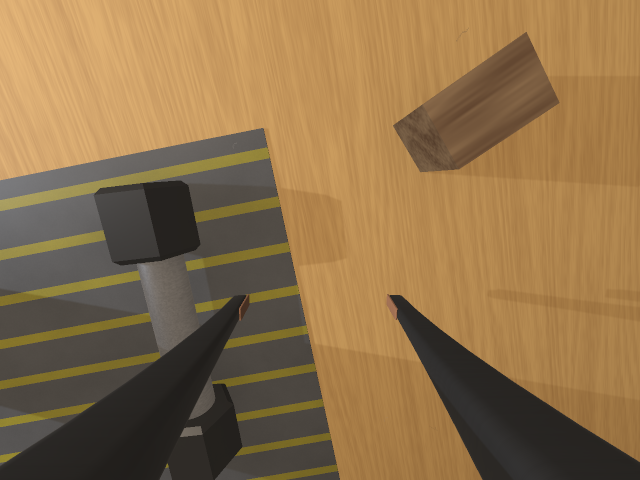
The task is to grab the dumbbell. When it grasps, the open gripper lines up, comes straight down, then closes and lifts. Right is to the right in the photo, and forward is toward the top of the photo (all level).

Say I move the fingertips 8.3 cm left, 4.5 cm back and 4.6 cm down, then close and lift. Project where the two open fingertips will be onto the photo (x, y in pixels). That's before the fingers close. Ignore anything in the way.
(138, 336) and (236, 336)

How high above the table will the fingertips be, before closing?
1.3 cm

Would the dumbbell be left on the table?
No.

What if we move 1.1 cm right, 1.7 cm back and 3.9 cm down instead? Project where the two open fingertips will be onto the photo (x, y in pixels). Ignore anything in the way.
(284, 299) and (387, 299)

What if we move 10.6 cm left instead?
(11, 300) and (151, 300)
